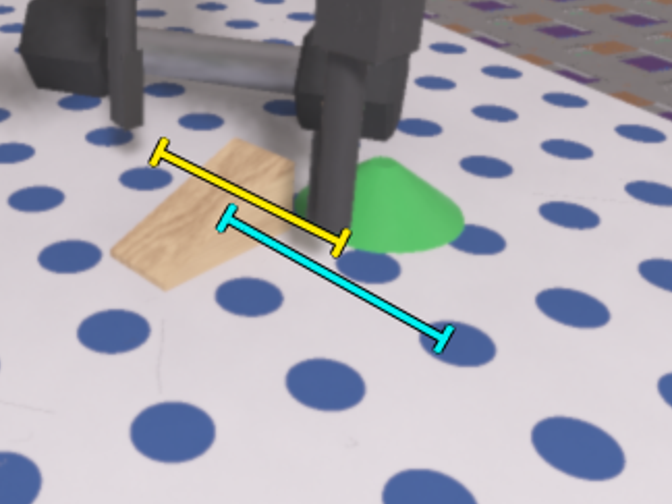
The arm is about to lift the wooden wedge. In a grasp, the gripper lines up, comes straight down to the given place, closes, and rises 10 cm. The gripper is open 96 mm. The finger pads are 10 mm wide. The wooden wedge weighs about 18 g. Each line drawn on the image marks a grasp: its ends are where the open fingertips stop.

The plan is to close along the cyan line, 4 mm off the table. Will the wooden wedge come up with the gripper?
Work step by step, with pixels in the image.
Open fingertips: [226, 217] and [443, 339]
Way in: a finger hits the wooden wedge at [236, 170].
Answer: No
